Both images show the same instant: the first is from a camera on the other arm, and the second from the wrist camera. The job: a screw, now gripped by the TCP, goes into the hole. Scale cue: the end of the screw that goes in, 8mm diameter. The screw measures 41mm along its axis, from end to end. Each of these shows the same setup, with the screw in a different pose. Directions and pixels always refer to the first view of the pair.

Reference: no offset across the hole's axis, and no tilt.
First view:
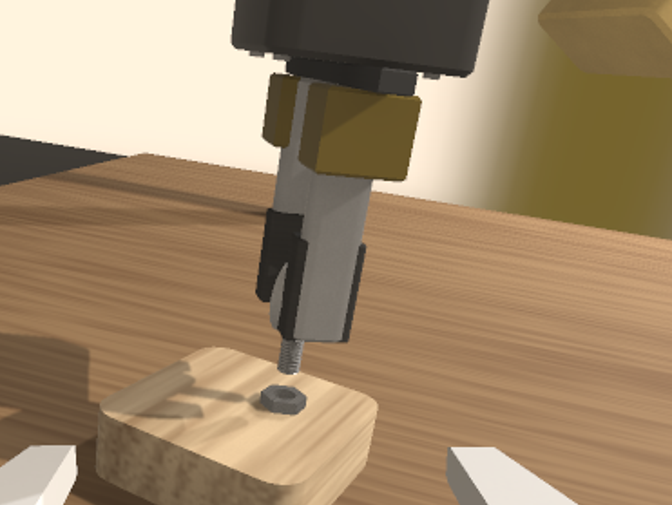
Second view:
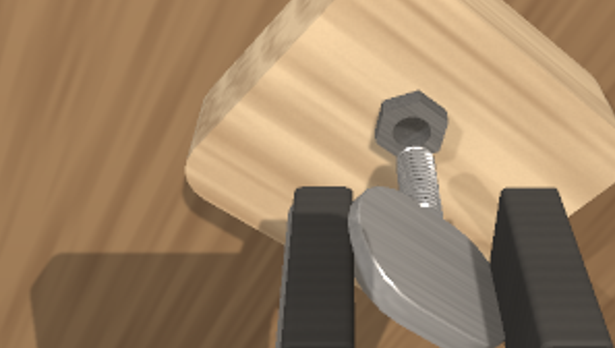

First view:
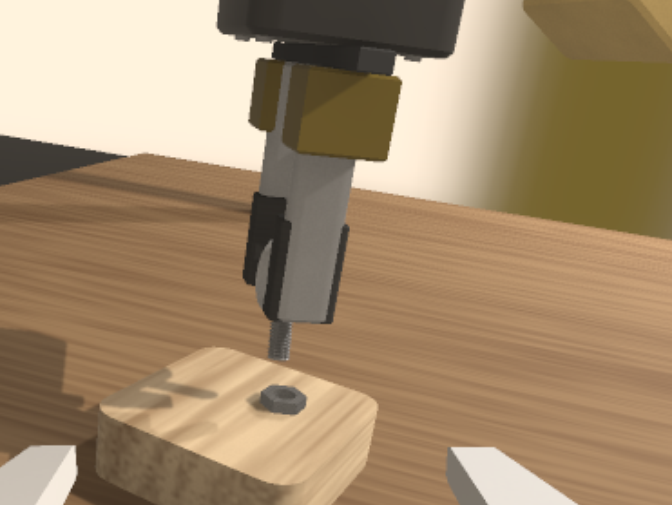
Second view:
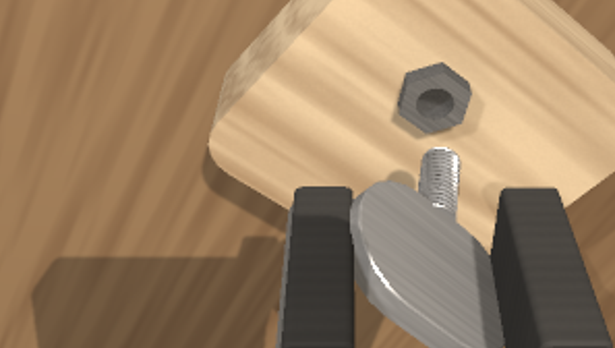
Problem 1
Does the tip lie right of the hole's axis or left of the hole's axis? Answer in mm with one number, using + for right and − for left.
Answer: -4
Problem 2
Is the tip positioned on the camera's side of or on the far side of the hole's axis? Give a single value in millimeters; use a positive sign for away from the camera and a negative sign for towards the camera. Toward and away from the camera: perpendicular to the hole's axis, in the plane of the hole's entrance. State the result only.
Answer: -1
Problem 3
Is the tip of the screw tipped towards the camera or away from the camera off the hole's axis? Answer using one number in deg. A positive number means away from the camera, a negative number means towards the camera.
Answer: -10
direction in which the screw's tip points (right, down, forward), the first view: [-0.08, 0.98, 0.18]
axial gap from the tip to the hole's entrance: 14 mm

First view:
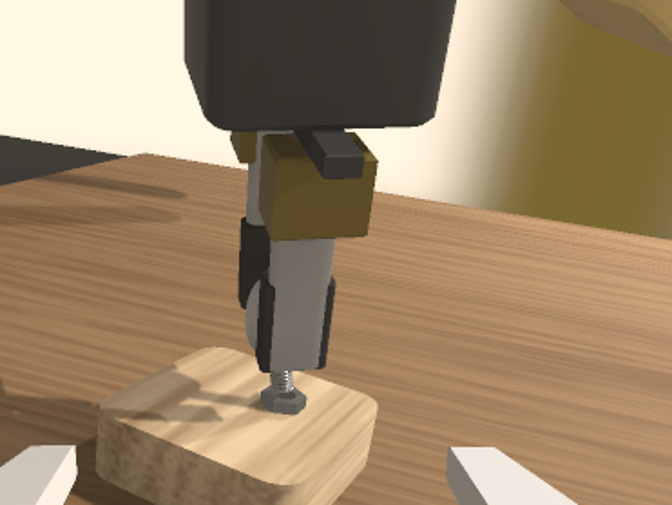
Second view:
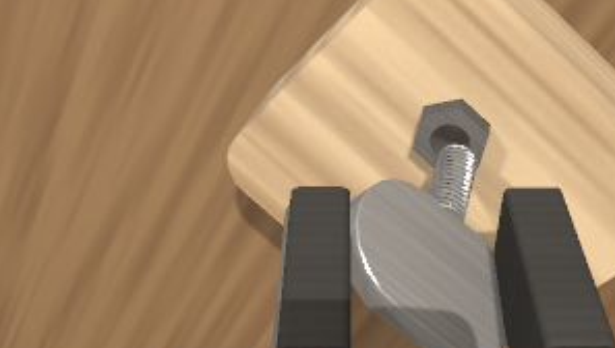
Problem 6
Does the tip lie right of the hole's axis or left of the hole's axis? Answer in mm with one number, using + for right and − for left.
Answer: -1
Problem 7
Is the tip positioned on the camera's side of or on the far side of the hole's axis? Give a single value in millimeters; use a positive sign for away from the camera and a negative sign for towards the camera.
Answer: -3
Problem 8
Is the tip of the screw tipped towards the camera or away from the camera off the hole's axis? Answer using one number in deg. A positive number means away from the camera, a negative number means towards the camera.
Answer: 0
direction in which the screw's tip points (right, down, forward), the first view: [0.08, 0.95, 0.31]
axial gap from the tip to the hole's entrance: 3 mm
